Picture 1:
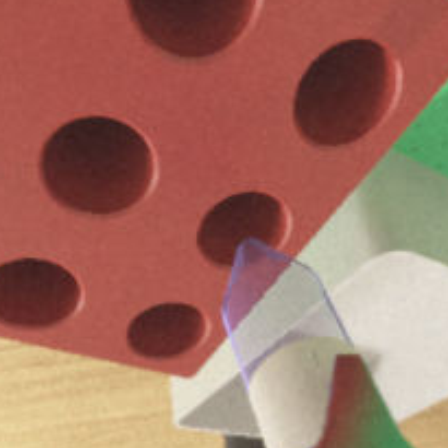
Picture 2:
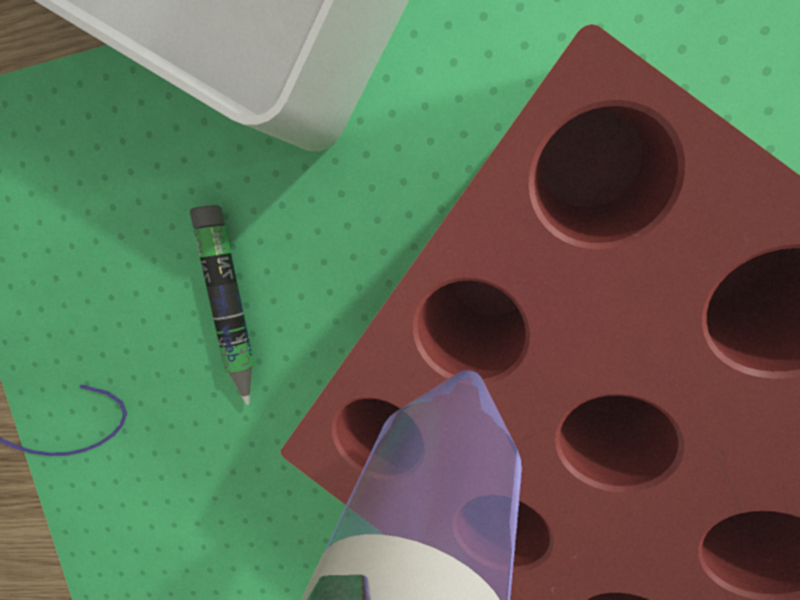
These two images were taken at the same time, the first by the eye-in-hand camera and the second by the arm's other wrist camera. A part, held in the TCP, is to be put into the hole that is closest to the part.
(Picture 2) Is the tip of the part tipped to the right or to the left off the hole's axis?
Left
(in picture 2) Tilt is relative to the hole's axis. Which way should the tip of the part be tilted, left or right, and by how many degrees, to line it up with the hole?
Right, 2 degrees
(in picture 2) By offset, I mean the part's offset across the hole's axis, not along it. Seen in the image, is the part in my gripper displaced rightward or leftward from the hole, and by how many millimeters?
Rightward, 4 mm
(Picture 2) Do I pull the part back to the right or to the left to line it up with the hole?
left
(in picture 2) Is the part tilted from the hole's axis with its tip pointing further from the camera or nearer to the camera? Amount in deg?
5 degrees nearer
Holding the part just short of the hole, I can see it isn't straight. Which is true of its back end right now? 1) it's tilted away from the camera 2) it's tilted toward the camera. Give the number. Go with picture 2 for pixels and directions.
1
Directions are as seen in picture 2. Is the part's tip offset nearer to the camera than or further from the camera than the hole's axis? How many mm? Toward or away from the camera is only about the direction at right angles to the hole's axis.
5 mm further
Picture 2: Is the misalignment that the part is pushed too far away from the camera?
Yes
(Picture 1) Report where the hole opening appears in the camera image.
[244, 233]
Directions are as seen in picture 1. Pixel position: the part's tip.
[249, 248]
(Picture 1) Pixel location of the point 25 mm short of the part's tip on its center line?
[274, 306]
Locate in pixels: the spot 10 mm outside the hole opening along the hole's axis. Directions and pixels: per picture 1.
[253, 255]
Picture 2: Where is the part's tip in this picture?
[468, 382]
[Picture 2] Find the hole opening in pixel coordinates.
[469, 333]
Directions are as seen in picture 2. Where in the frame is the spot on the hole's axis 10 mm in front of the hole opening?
[462, 351]
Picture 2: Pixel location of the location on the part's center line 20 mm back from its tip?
[451, 443]
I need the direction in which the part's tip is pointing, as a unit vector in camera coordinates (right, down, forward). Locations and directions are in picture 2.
[0.28, -0.46, 0.84]
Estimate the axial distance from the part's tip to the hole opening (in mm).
13
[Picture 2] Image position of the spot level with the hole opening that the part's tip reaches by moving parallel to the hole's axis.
[477, 355]
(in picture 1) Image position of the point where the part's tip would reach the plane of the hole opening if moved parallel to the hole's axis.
[237, 217]
